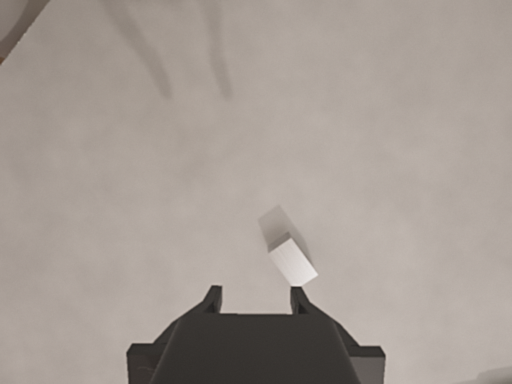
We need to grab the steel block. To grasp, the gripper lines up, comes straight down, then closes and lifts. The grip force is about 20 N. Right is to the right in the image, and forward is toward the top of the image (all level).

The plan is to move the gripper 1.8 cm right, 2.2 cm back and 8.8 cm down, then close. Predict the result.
A finger hits the steel block on the way in.

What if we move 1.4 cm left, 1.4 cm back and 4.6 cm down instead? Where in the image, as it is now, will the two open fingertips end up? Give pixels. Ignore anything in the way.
(211, 279) and (263, 280)

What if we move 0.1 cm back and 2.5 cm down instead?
(227, 276) and (285, 276)

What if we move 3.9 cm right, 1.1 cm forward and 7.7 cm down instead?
(281, 234) and (326, 234)
